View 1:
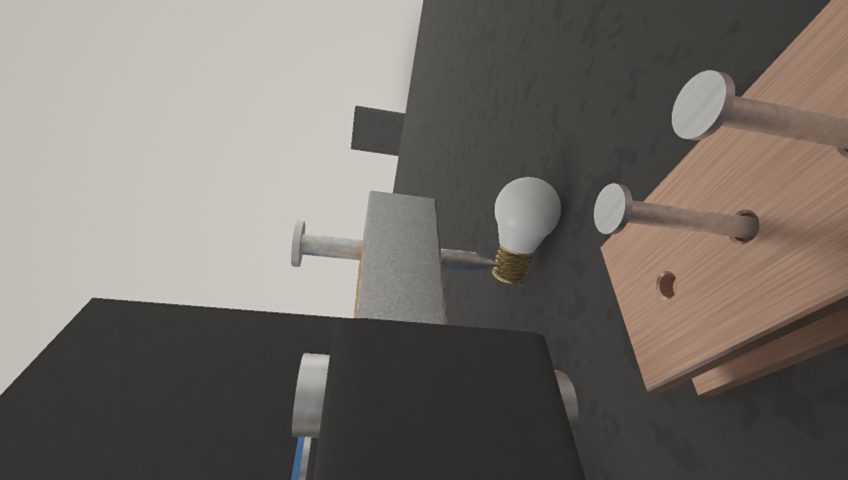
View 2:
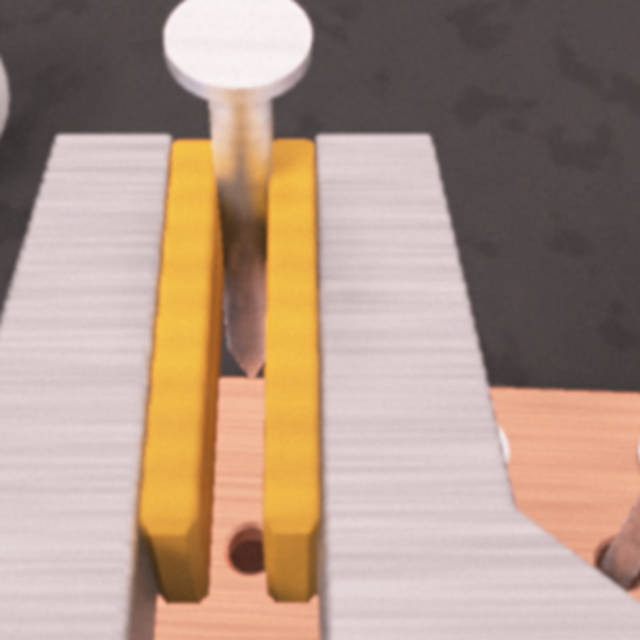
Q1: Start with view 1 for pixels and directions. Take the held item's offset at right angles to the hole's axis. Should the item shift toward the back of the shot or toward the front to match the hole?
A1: Toward the back
